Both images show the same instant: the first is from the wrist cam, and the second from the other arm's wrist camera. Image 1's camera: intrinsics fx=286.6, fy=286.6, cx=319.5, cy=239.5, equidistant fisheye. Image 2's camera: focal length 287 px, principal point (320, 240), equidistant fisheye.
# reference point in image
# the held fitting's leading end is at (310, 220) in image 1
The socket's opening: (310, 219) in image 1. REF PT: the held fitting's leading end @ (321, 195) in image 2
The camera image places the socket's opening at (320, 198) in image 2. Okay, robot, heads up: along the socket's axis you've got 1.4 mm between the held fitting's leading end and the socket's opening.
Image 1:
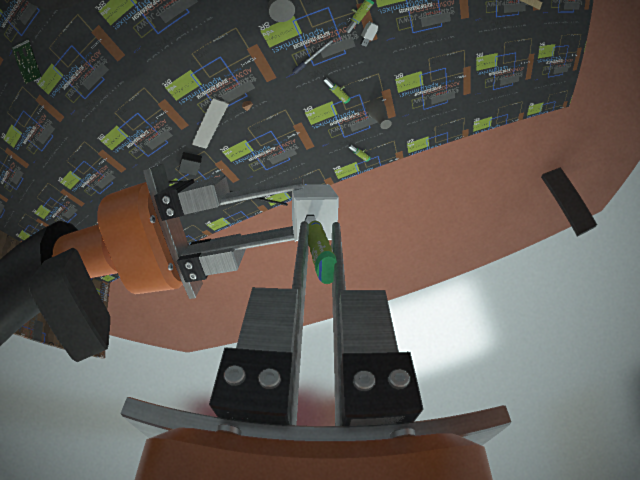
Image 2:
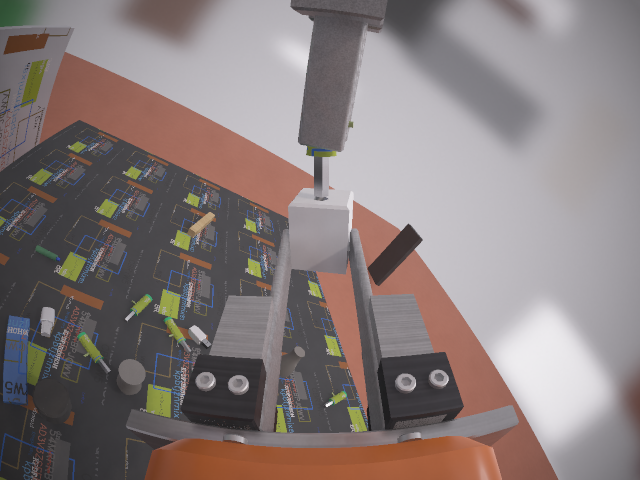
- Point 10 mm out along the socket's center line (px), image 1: (312, 226)
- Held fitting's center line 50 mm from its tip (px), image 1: (325, 264)
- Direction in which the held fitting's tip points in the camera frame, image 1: [-0.15, -0.40, 0.91]
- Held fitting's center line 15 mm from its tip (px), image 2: (321, 161)
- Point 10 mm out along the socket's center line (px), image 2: (320, 176)
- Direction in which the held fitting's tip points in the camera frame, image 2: [-0.01, 0.90, 0.45]
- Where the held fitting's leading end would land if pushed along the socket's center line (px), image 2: (321, 198)
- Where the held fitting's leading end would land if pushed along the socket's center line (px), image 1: (310, 219)
